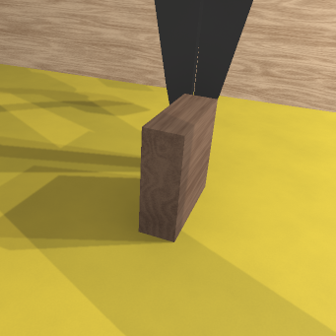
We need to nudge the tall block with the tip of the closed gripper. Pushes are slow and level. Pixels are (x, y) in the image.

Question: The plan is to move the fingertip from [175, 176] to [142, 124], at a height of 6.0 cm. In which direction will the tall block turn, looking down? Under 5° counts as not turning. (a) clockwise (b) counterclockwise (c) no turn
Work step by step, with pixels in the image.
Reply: In the image, it goes mostly up.
The center of mass is at [179, 162]. Projected to the push's height, it's at [183, 122].
The push's line passes left of the center of mass.
Pushing up, left of the center of mass, turns it clockwise.
Answer: a
